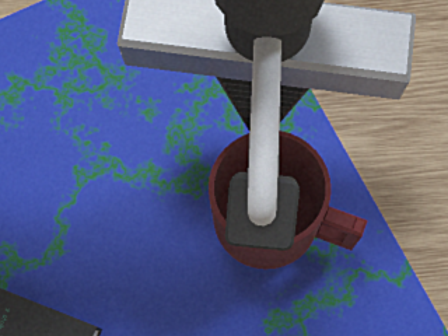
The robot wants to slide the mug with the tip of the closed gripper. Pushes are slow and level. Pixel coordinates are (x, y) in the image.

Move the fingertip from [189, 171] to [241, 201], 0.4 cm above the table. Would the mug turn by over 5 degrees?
No
